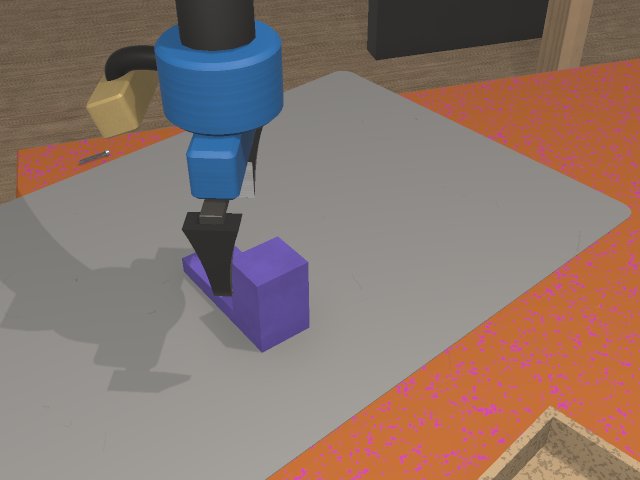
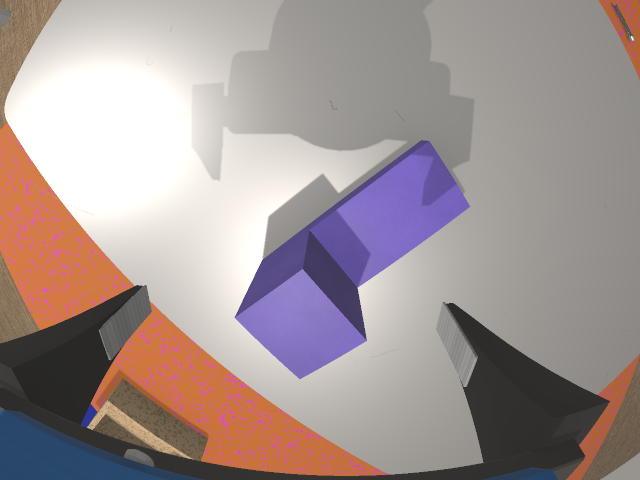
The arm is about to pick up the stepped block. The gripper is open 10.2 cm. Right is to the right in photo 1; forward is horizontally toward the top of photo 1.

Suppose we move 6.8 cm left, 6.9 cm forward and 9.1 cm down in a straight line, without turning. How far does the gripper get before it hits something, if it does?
About 11.7 cm
